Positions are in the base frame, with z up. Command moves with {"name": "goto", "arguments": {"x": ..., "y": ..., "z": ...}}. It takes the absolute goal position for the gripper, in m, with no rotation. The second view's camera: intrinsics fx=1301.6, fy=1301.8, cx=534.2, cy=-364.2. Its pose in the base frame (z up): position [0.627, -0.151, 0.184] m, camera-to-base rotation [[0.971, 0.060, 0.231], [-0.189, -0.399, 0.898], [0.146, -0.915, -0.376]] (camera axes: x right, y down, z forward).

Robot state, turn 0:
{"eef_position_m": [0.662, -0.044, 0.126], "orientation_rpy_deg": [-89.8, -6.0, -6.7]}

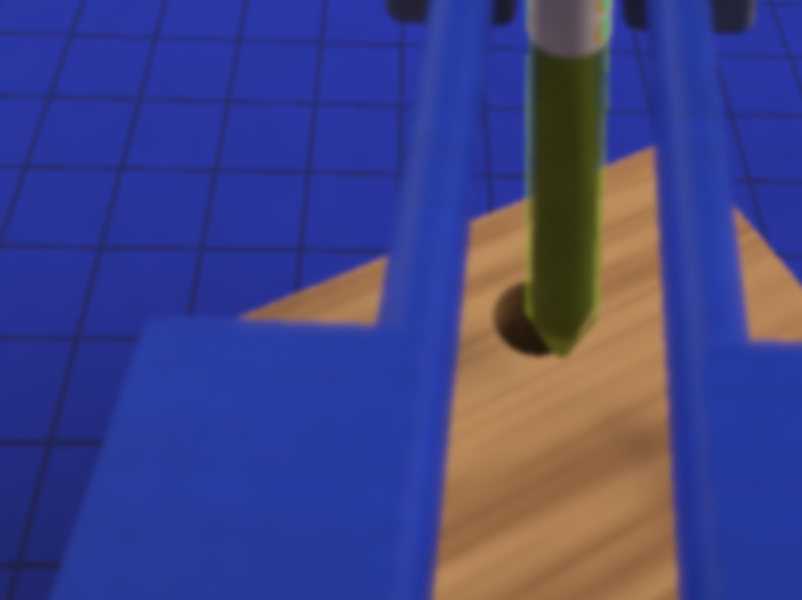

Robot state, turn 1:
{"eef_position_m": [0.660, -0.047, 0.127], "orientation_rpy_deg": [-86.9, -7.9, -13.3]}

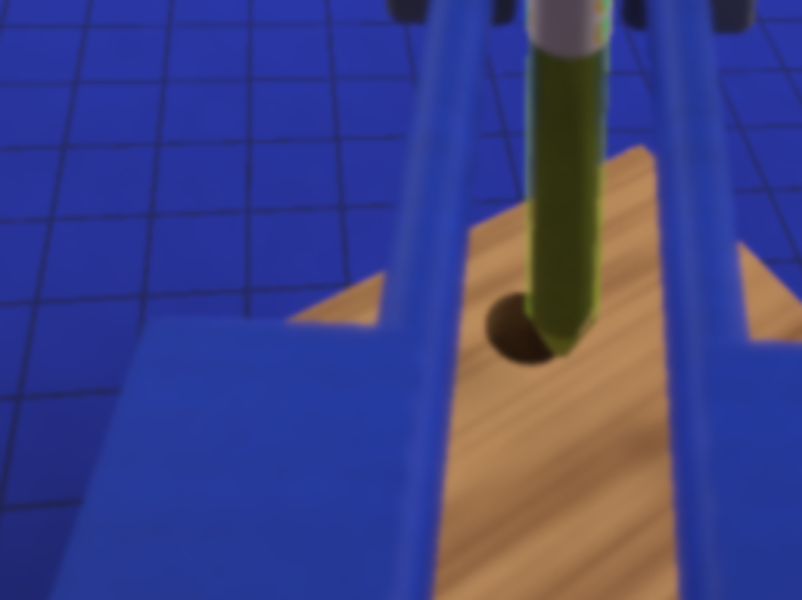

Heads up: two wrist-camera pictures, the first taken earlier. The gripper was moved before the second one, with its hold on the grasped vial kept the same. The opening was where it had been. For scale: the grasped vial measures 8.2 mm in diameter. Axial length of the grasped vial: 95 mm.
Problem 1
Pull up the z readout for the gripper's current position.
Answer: 0.127 m
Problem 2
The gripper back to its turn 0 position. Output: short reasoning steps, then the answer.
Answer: Now at [0.660, -0.047, 0.127]
Move by [0.002, 0.003, -0.001]
x: 0.660 + 0.002 = 0.662
y: -0.047 + 0.003 = -0.044
z: 0.127 - 0.001 = 0.126
Answer: {"name": "goto", "arguments": {"x": 0.662, "y": -0.044, "z": 0.126}}
